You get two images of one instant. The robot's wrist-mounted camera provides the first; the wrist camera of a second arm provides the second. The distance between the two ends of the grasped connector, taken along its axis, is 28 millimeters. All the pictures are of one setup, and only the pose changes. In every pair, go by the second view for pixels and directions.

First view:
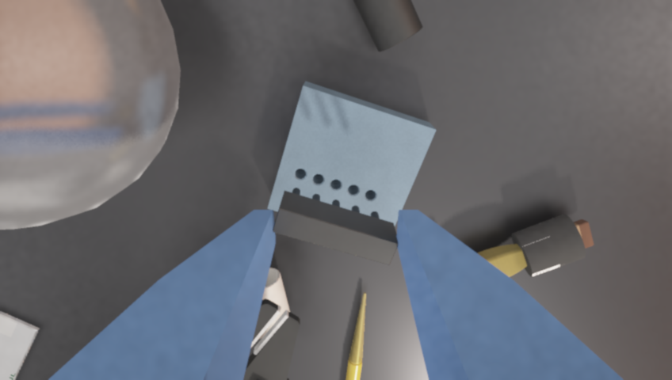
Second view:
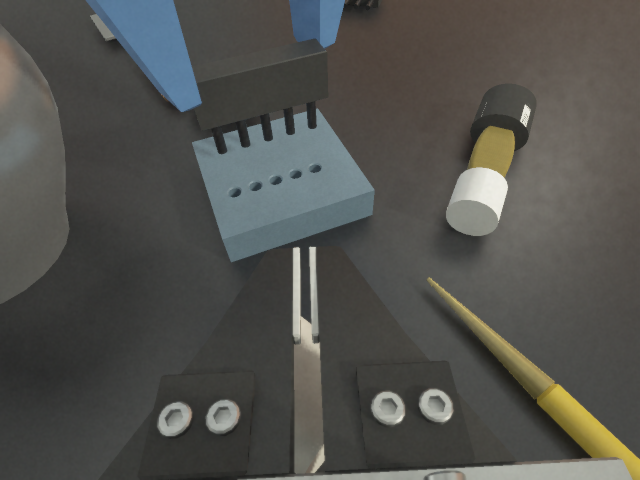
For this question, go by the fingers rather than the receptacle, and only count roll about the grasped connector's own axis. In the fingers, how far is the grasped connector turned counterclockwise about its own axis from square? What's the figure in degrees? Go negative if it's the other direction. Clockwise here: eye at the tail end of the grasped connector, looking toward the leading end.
-18

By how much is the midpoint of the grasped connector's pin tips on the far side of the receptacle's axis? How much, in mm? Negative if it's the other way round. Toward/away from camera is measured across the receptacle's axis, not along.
0

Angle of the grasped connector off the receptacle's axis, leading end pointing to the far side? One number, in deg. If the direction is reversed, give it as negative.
0

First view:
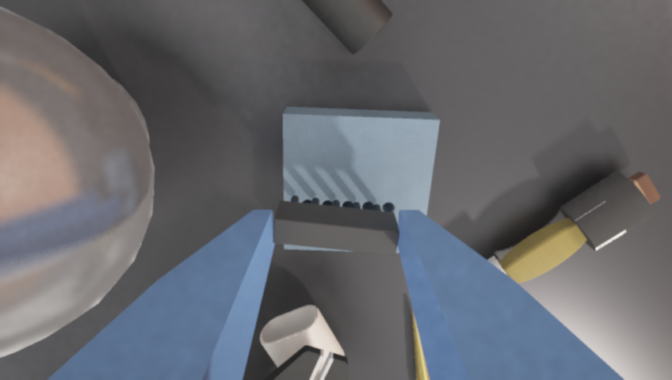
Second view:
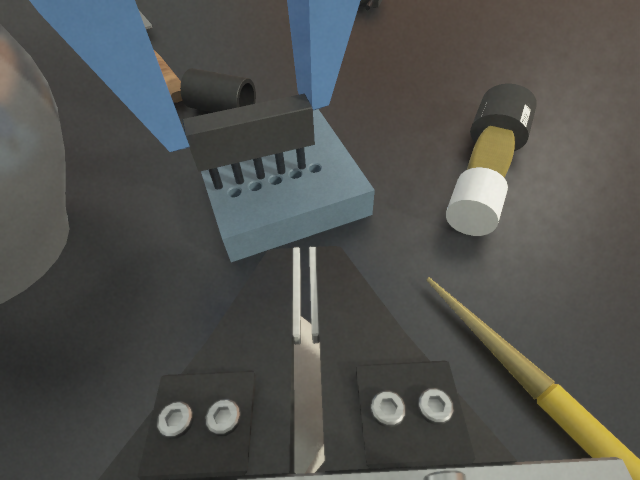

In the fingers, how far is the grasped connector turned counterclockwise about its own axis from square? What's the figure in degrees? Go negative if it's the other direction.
-7

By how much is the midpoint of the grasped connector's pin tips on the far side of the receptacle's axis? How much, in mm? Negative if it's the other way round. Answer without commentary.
+1

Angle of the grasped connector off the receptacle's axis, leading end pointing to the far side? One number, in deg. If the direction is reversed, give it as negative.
0
